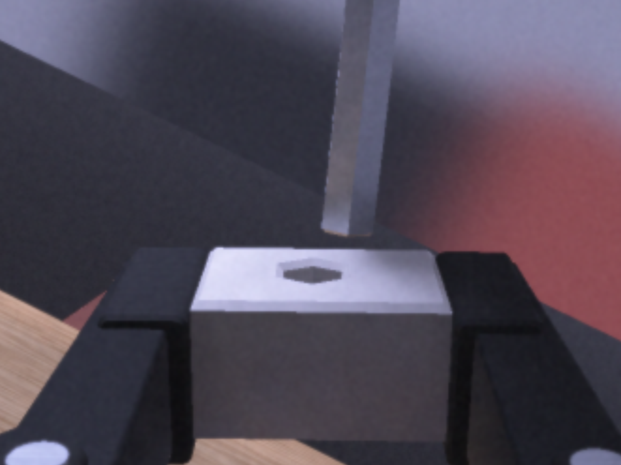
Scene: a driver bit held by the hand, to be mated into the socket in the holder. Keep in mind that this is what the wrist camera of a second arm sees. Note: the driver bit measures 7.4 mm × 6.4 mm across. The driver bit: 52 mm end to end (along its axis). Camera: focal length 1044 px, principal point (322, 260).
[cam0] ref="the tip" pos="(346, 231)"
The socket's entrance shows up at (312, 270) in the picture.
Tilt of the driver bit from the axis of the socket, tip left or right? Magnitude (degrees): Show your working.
Tip at (346, 231)
20 mm back along its center line: (364, 75)
If it were straight, that would be at (349, 75)
The difference has a component of 14.4 px right
At about 8.09 px/mm, that's 14.4 / 8.09 = 1.8 mm
Its rear end leans asin(1.8 / 20) = 5° that way, so its tip points left
So: left, 5°
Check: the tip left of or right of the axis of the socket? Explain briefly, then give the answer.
Tip at (346, 231), socket at (312, 270)
Gap along the axis ≈ 0.5 mm
Pushed straight in, it lands at (346, 235)
Its miss has a component of 33.3 px right
Scale that way ≈ 8.17 px/mm
Offset = 33.3 / 8.17 = 4.1 mm
So: right
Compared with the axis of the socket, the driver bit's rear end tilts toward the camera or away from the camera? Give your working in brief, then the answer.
Tip at (346, 231)
20 mm back along its center line: (364, 75)
If it were straight, that would be at (349, 75)
The difference has a component of 2.0 px away from the camera
At about 1.15 px/mm, that's 2.0 / 1.15 = 1.7 mm
Its rear end leans asin(1.7 / 20) = 5° that way, so its tip points toward the camera
So: away
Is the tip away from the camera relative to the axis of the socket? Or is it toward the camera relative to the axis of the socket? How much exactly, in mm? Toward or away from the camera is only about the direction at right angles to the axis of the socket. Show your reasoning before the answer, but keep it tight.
Tip at (346, 231), socket at (312, 270)
Gap along the axis ≈ 0.5 mm
Pushed straight in, it lands at (346, 235)
Its miss has a component of 35.4 px away from the camera
Scale that way ≈ 2.47 px/mm
Offset = 35.4 / 2.47 = 14.3 mm
So: away, 14.3 mm
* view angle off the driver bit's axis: 79°
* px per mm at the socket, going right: 8.6
